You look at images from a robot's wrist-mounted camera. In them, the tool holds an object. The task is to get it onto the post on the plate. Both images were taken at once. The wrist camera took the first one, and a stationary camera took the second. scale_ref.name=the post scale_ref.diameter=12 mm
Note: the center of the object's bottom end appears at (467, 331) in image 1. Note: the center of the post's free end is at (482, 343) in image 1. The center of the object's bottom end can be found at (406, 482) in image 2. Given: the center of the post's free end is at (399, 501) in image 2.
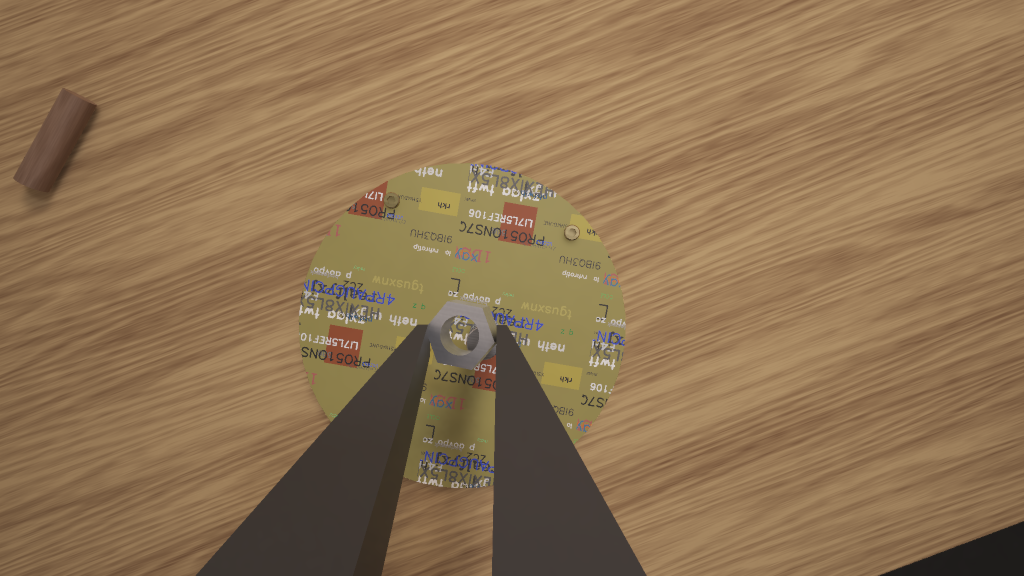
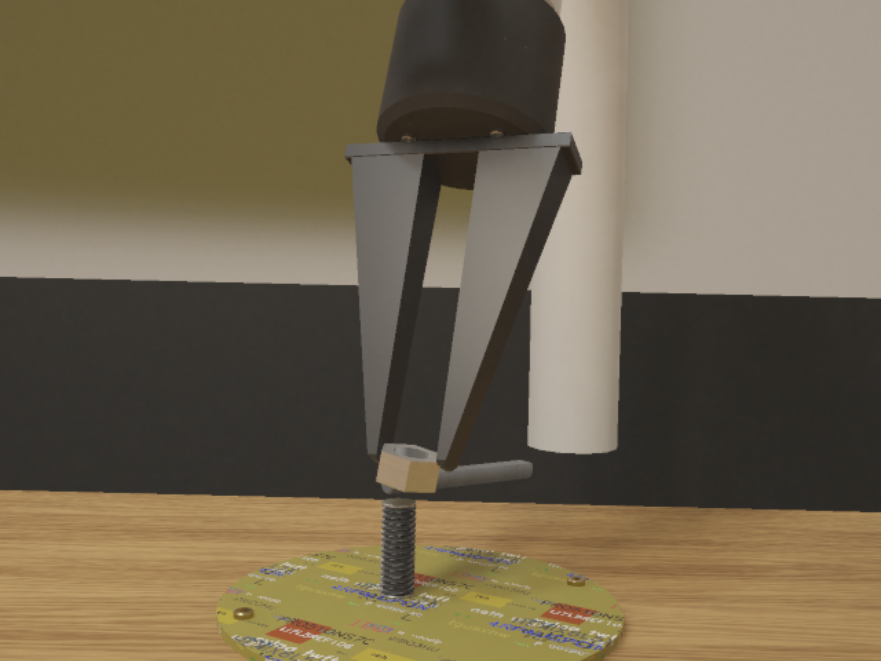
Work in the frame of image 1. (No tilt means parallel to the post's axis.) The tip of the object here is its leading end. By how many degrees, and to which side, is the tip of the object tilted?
10° to the right

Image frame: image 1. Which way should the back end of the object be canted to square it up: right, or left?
It should be canted right.

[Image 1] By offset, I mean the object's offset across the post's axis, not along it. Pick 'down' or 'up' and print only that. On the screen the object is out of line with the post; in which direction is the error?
up

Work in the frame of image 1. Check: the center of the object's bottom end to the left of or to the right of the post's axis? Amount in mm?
Left, 5 mm

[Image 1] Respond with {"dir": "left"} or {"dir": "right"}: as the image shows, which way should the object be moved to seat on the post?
{"dir": "right"}
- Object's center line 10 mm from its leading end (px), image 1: (459, 335)
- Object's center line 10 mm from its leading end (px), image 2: (412, 453)
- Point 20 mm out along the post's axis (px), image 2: (400, 441)
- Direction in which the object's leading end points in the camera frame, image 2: [-0.19, 0.98, 0.11]
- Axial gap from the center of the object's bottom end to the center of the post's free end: 8 mm
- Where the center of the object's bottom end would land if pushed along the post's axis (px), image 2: (405, 506)
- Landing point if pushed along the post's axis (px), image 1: (469, 328)

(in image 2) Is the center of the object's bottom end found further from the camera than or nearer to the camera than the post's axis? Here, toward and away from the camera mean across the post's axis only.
Nearer

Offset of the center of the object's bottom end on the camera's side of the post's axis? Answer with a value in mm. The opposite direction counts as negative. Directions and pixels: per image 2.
6
